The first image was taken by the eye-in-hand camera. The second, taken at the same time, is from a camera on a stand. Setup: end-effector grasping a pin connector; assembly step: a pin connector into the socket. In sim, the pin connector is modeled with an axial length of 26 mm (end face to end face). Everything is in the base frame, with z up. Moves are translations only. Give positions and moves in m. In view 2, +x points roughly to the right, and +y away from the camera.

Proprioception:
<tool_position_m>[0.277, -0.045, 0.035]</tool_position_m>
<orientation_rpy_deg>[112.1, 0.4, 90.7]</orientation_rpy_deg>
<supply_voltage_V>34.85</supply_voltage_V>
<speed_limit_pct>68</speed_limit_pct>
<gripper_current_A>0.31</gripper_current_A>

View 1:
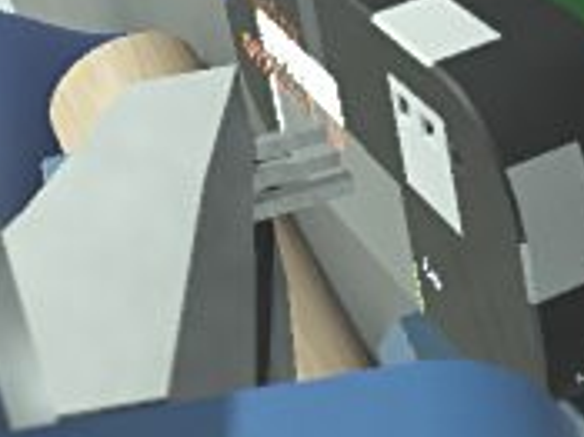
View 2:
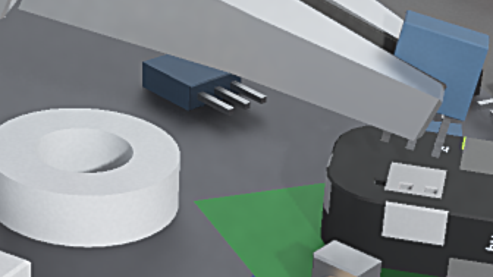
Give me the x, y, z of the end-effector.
[0.277, -0.045, 0.035]
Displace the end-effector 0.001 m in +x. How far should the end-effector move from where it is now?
[0.001, 0.000, 0.000]
